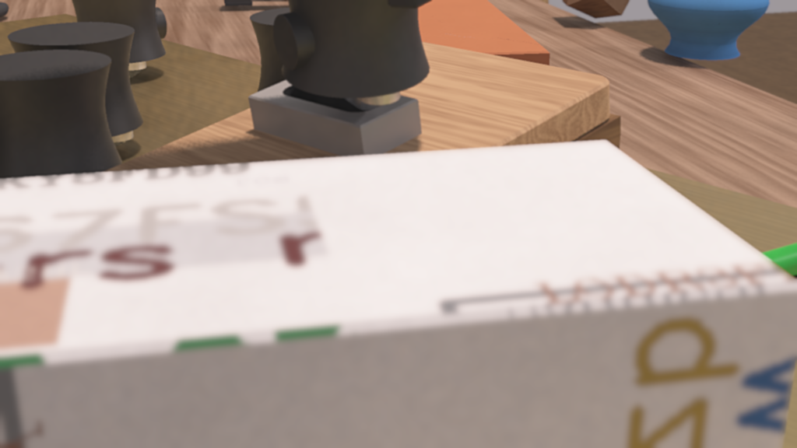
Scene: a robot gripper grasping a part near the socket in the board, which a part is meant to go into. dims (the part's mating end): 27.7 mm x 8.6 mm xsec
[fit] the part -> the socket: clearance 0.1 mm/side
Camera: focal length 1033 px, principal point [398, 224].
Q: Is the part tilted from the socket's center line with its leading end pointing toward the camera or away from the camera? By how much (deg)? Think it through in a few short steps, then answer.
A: If it were straight, the part would be seen about 69° from end-on
It's seen about 66° from end-on
Its back end leans 69 - 66 = 3° toward the camera, so its leading end points away from the camera
So: 3 degrees away
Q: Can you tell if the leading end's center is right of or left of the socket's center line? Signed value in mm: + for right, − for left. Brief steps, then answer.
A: Leading end at [357, 100], socket at [330, 96]
Gap along the axis ≈ 1.4 mm
Pushed straight in, it lands at [357, 106]
Its miss has a component of 25.7 px right
Scale that way ≈ 4.6 px/mm
Offset = 25.7 / 4.6 = 5.6 mm
So: 5.6
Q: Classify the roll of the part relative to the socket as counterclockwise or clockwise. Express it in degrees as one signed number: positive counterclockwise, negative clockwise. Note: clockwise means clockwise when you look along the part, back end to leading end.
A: -15
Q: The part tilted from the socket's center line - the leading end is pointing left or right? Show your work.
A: Leading end at [357, 100]
20 mm back along its center line: [353, 9]
If it were straight, that would be at [344, 8]
The difference has a component of 9.0 px right
At about 4.9 px/mm, that's 9.0 / 4.9 = 1.8 mm
Its back end leans asin(1.8 / 20) = 5° that way, so its leading end points left
So: Left
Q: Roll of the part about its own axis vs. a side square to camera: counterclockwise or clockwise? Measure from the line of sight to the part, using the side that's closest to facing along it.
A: Counterclockwise
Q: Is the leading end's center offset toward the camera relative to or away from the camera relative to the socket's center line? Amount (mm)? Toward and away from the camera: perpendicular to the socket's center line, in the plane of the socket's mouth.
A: 8.1 mm toward
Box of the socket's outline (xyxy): [282, 82, 381, 112]
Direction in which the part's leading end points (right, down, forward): [0.01, 0.86, 0.51]
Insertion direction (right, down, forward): [0.11, 0.88, 0.46]
